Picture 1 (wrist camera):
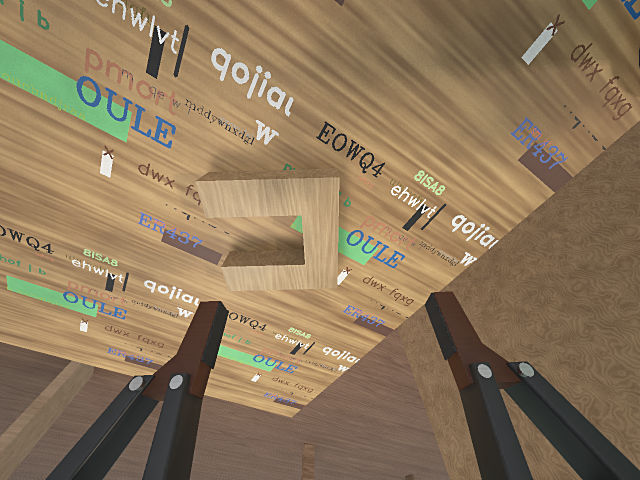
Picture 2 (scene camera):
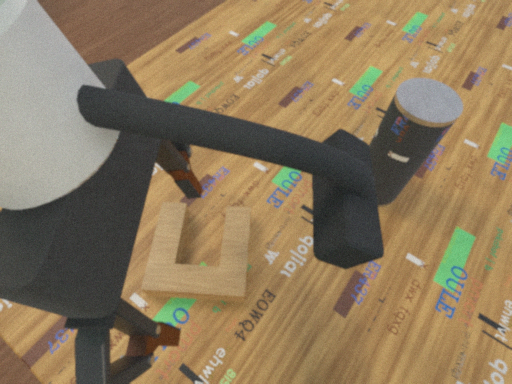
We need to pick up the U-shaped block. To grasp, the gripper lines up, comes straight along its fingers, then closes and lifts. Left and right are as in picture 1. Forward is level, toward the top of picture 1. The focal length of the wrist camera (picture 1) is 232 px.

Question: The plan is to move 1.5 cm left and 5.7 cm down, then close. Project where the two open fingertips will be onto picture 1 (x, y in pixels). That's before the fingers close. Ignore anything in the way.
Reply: (231, 245) and (373, 238)

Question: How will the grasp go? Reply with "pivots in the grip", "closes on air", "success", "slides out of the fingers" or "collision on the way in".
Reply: closes on air
